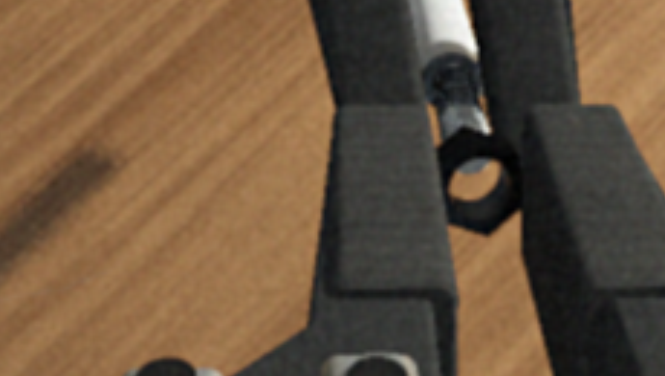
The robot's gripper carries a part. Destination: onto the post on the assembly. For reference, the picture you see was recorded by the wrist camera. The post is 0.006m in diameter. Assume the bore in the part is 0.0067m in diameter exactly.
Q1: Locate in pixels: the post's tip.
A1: (468, 151)
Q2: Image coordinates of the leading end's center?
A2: (470, 170)
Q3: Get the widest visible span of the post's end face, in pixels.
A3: 50 px
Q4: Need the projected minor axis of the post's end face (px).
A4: 47 px
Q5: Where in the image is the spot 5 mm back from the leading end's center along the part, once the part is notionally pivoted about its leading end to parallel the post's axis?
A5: (474, 190)
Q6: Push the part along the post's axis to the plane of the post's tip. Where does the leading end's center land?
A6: (465, 152)
